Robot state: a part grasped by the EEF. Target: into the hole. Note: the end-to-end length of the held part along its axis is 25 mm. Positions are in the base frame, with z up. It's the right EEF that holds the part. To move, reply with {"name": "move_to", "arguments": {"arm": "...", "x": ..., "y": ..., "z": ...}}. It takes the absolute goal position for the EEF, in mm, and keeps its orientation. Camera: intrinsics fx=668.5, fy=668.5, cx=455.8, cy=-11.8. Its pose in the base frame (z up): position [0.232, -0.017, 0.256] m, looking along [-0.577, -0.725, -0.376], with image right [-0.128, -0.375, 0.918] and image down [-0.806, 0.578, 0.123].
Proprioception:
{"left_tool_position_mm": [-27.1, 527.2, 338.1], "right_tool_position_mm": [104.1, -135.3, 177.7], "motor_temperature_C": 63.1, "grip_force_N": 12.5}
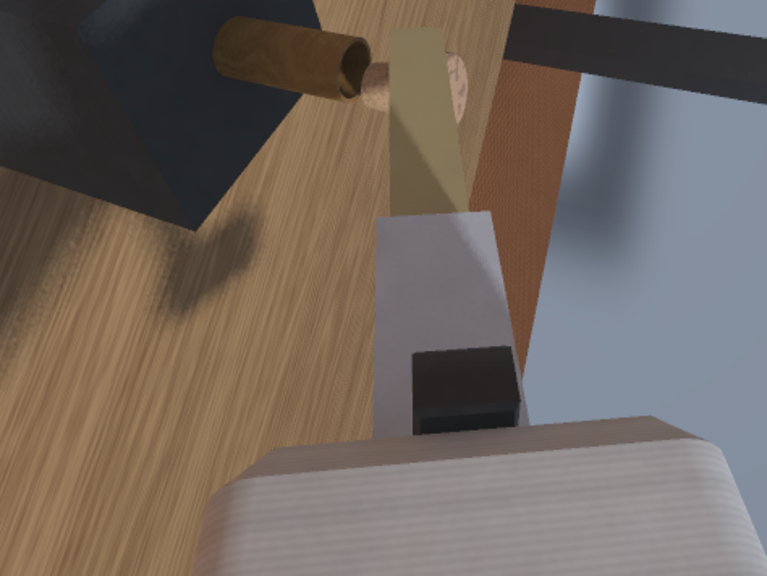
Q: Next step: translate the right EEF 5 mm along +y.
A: {"name": "move_to", "arguments": {"arm": "right", "x": 104.1, "y": -130.3, "z": 177.7}}
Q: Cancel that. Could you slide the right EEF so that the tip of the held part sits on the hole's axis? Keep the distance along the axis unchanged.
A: {"name": "move_to", "arguments": {"arm": "right", "x": 106.4, "y": -137.6, "z": 177.7}}
